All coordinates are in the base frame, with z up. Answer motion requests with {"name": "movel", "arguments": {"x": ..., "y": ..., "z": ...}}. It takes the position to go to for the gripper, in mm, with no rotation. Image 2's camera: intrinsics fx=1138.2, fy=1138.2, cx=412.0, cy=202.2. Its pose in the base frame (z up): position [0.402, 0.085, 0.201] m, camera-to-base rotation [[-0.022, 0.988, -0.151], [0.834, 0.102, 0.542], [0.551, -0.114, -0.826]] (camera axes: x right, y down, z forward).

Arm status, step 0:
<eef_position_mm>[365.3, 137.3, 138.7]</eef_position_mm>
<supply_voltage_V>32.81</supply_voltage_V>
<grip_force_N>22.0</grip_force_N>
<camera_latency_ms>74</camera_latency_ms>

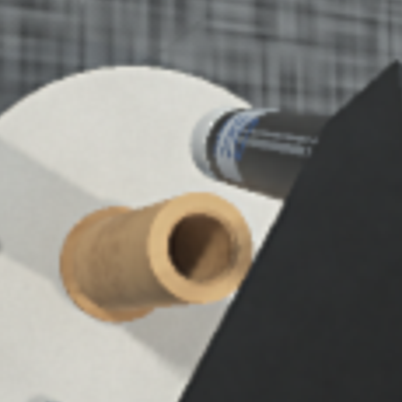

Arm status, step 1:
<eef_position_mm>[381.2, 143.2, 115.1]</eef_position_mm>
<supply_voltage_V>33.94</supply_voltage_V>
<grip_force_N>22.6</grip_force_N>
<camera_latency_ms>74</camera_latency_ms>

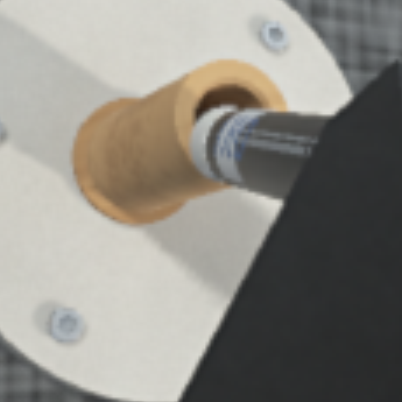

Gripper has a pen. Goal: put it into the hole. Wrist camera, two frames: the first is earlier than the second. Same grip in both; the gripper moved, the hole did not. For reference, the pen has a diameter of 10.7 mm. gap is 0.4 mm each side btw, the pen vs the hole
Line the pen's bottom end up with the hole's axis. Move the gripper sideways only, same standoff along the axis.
{"name": "movel", "arguments": {"x": 377.1, "y": 145.5, "z": 115.1}}

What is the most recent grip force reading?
22.6 N

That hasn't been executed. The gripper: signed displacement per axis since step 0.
[15.9, 5.9, -23.6]
